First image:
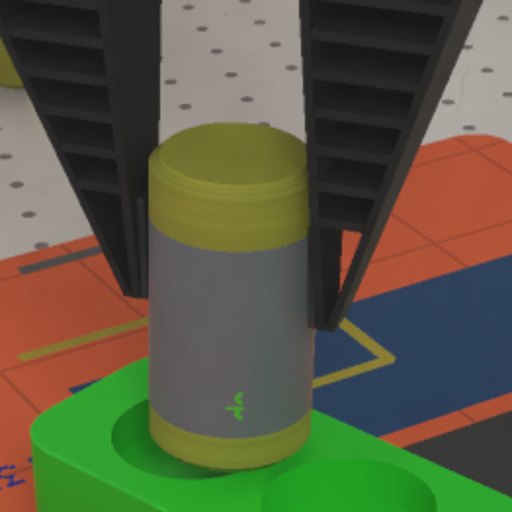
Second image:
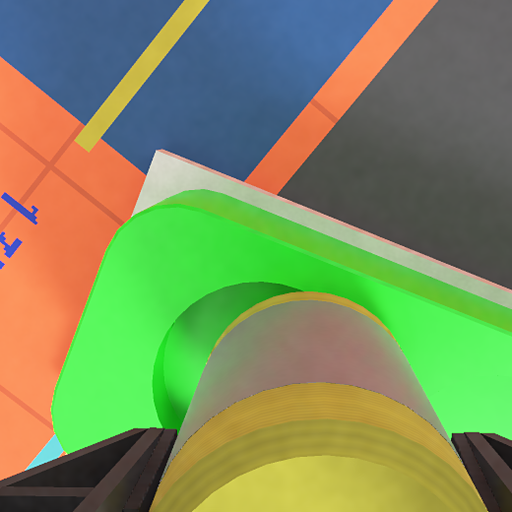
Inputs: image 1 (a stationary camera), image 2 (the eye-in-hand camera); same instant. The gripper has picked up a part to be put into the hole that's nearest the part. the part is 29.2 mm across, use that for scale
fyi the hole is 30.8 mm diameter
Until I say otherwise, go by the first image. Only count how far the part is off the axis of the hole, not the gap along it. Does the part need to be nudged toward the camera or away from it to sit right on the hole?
Away from it
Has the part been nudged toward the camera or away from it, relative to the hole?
Toward it
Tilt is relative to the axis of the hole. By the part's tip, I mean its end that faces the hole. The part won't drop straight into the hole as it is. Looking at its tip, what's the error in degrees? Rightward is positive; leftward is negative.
-2.5°
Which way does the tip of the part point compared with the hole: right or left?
Left
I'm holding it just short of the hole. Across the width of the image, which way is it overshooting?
To the right.
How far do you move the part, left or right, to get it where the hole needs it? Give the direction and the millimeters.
6 mm left
